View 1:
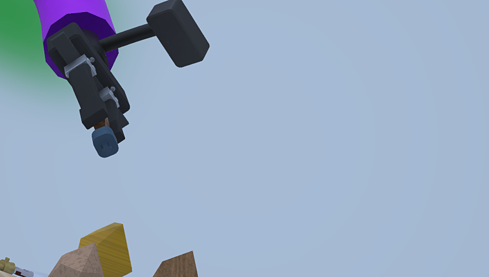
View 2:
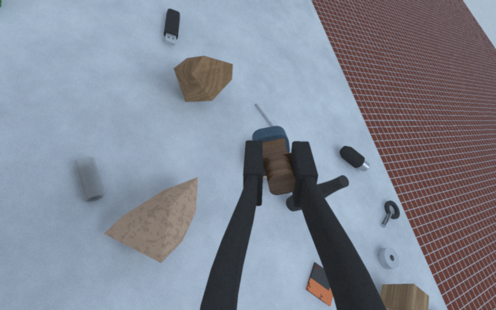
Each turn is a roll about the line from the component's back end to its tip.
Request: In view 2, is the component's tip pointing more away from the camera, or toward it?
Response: away

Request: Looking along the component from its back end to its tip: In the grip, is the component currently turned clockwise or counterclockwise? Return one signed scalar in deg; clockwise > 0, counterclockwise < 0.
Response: -10
